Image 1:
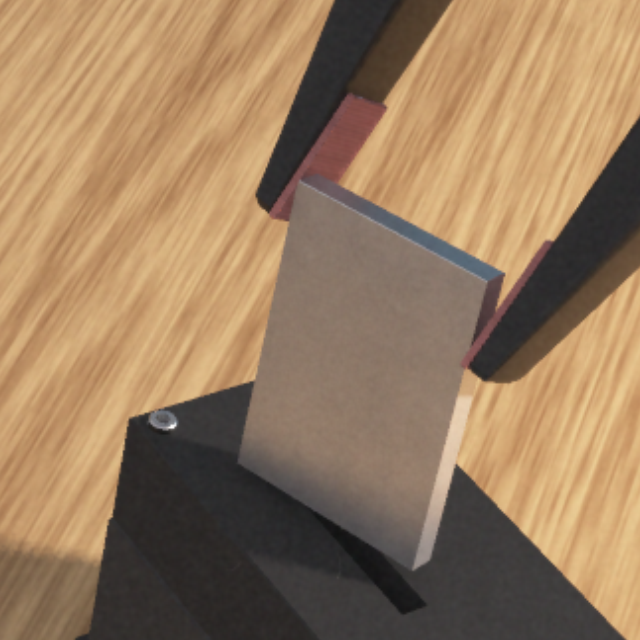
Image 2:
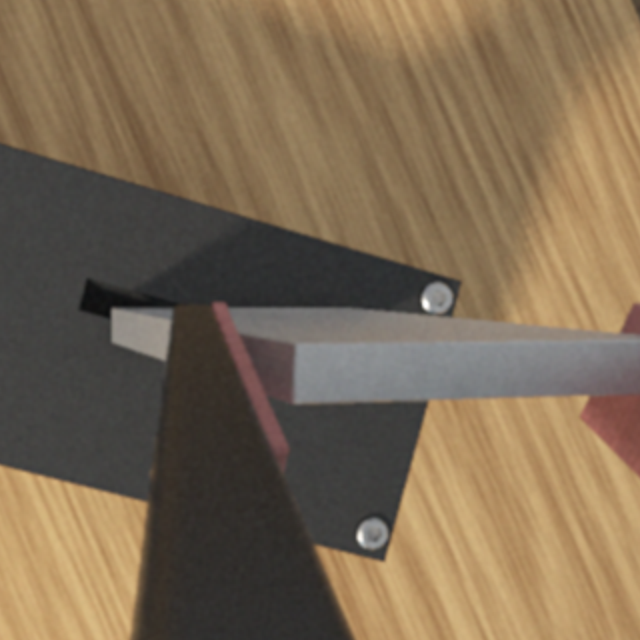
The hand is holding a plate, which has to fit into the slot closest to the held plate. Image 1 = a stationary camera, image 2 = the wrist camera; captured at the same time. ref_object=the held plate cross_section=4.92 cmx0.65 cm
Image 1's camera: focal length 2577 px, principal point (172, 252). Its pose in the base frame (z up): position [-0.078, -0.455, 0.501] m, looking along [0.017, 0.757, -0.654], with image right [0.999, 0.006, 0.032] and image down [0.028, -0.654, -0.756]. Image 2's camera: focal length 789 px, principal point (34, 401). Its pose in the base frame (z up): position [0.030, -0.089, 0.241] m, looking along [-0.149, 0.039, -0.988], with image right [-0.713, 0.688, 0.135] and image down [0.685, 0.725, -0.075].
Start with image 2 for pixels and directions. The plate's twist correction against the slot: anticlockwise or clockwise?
The twist correction is clockwise.
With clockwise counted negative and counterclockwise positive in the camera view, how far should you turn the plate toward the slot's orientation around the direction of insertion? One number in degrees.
-15.6°
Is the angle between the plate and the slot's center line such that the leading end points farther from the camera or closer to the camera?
closer
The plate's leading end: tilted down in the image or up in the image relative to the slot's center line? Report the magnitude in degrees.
7.6° up
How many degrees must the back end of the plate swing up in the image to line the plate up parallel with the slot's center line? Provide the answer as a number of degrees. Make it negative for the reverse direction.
7.6
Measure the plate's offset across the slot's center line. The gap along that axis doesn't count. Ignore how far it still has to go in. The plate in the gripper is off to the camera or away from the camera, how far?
Away from the camera, 6 mm.
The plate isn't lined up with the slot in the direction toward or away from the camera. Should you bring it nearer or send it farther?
Nearer
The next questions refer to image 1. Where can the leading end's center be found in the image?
(331, 511)
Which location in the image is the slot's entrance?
(348, 535)
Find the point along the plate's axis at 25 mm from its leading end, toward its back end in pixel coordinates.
(354, 416)
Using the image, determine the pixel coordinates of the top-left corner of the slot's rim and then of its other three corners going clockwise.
(273, 469), (298, 461), (428, 605), (402, 615)
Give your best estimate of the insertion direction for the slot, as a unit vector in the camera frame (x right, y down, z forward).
[-0.14, 0.79, 0.60]
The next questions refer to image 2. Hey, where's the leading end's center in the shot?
(230, 324)
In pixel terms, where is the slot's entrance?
(198, 326)
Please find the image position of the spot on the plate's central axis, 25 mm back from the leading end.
(291, 334)
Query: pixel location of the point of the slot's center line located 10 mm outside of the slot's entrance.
(214, 323)
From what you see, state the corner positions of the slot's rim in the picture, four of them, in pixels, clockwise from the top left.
(86, 277), (314, 341), (305, 373), (77, 310)
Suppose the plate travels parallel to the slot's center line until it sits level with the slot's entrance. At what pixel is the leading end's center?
(224, 325)
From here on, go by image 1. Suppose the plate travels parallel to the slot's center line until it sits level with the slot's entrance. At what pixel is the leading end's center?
(328, 522)
